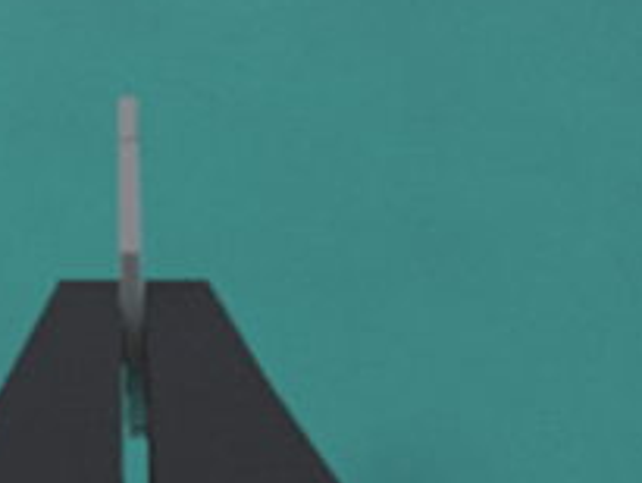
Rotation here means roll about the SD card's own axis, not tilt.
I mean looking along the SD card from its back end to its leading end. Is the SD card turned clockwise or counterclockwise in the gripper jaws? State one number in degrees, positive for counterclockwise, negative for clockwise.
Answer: +2

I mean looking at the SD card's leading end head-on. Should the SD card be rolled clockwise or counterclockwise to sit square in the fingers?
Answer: counterclockwise
